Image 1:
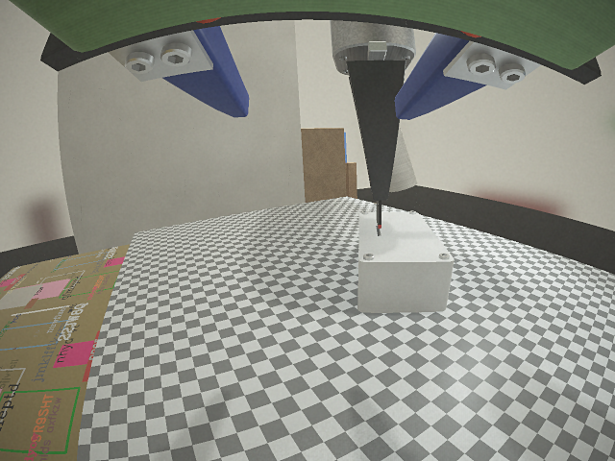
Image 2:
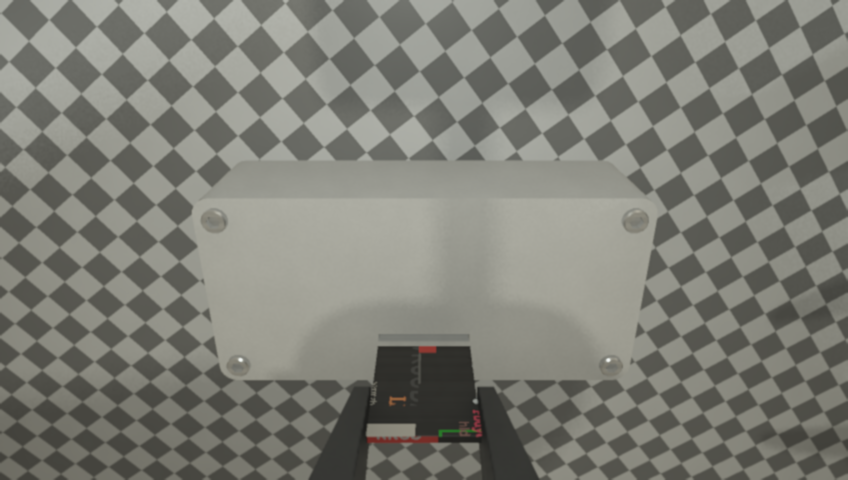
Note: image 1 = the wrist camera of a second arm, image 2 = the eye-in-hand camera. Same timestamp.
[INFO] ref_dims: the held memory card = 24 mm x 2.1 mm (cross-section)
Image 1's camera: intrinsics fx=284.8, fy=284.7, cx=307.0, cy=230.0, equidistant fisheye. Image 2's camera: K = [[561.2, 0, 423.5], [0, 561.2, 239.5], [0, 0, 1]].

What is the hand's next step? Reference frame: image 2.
It's lined up and straight, so slide it straight in.

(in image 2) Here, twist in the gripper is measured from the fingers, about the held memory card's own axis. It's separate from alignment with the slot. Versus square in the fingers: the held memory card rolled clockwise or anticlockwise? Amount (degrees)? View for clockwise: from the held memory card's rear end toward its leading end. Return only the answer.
0 degrees
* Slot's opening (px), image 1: (378, 230)
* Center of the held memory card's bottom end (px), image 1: (378, 223)
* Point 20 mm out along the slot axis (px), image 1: (378, 203)
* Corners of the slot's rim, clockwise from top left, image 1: (375, 225), (379, 225), (381, 236), (377, 236)
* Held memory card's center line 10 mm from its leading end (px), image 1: (378, 210)
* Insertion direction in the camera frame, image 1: [0.06, 0.96, 0.29]
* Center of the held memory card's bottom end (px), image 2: (424, 349)
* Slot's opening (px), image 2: (424, 337)
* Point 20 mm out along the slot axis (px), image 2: (424, 386)
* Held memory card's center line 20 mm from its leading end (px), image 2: (424, 400)
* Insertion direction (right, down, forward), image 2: [0.00, -0.41, 0.91]
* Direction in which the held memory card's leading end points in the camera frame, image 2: [0.00, -0.41, 0.91]
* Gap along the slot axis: 5.1 mm
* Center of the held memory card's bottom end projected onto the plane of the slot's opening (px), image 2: (424, 337)
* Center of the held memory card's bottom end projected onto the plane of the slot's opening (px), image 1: (378, 230)
